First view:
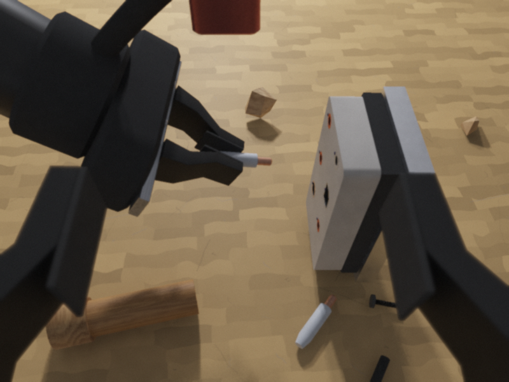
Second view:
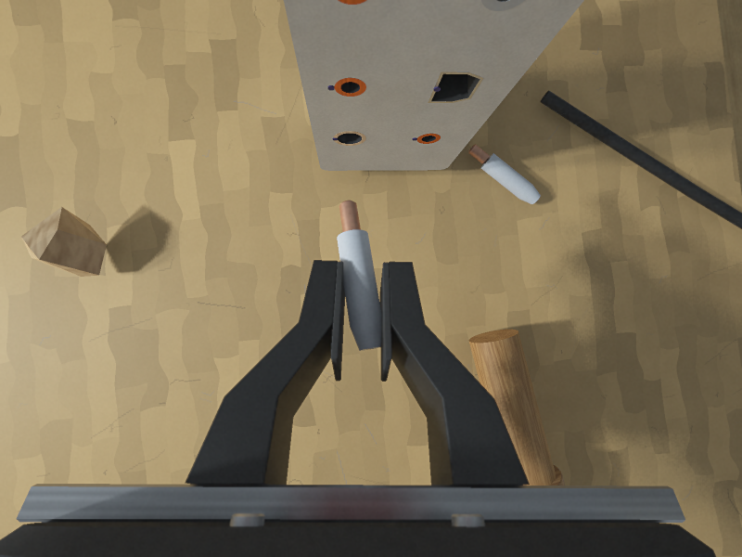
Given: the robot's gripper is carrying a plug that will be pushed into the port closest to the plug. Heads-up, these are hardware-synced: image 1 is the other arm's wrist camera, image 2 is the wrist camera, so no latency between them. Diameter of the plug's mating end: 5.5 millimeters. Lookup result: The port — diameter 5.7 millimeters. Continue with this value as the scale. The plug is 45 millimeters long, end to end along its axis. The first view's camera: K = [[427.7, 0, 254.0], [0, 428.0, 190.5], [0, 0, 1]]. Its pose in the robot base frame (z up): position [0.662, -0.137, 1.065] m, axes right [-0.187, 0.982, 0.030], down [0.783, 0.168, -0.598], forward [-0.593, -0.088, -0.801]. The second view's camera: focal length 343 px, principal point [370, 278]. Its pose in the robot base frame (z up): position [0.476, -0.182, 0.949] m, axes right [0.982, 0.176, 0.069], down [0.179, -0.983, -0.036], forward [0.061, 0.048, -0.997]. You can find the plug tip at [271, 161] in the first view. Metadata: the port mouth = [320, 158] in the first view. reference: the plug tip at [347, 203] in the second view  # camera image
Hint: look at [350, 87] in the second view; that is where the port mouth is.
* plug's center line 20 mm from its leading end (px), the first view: [242, 159]
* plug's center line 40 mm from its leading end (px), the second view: [367, 331]
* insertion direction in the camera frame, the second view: [-0.03, -1.00, 0.03]
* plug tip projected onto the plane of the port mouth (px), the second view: [344, 98]
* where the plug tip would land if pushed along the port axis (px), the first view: [319, 162]
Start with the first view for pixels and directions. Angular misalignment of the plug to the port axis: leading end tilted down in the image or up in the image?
down
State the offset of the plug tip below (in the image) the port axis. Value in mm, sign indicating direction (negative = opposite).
+2.6
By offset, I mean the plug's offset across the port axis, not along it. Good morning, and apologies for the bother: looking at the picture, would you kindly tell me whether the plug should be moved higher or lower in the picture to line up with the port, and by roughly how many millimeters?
Higher, by 2.6 mm
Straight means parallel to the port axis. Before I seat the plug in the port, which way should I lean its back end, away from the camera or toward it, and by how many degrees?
Away from the camera, by 13.9 degrees.
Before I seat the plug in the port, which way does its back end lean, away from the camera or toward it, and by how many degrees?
Toward the camera, by 13.9 degrees.
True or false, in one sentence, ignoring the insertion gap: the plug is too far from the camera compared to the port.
True, it is too far from the camera.
